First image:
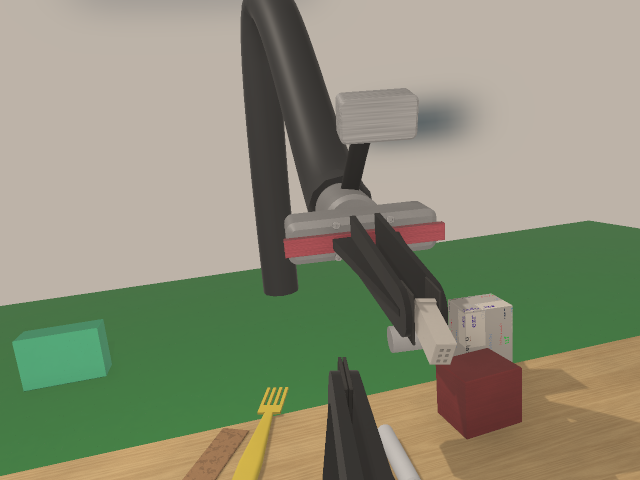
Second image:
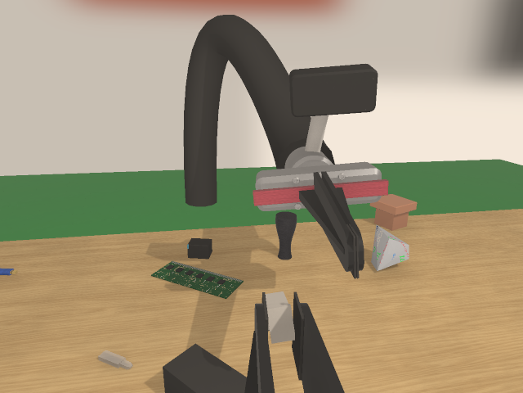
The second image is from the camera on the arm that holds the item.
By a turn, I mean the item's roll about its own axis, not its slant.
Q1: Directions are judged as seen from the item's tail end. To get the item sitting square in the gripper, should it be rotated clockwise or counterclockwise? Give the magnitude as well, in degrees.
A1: 8 deg clockwise

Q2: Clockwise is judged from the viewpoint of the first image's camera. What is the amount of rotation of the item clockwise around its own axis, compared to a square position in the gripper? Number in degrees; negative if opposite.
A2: 8

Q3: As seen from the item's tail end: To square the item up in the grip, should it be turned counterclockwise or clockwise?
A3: clockwise
